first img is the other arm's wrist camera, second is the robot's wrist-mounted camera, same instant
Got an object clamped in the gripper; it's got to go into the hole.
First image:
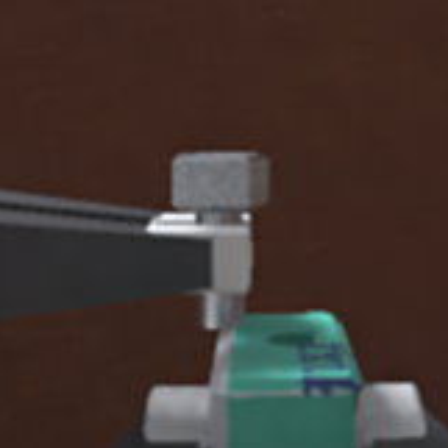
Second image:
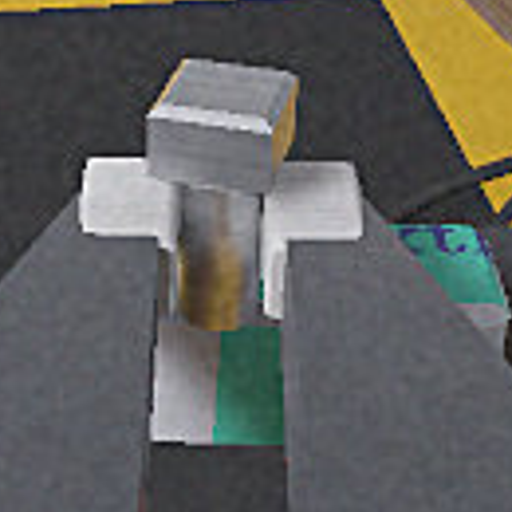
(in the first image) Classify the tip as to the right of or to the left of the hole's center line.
left
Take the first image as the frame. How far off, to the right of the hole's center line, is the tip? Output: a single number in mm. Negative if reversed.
-11.7
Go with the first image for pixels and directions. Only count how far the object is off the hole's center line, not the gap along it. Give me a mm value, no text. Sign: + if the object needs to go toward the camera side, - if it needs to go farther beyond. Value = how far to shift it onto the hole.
10.6
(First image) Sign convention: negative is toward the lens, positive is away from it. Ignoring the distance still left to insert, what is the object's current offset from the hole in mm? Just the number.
10.6
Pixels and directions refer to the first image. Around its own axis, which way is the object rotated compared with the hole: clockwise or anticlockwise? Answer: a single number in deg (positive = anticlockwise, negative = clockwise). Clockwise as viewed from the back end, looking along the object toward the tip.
-14
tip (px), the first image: (223, 323)
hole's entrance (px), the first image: (298, 339)
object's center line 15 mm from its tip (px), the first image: (222, 231)
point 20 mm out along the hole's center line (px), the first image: (297, 208)
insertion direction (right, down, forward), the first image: [0.01, 1.00, 0.05]
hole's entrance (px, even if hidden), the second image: (306, 251)
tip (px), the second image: (217, 306)
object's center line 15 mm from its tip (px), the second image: (221, 192)
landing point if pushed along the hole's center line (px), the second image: (216, 307)
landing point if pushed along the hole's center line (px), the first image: (223, 324)
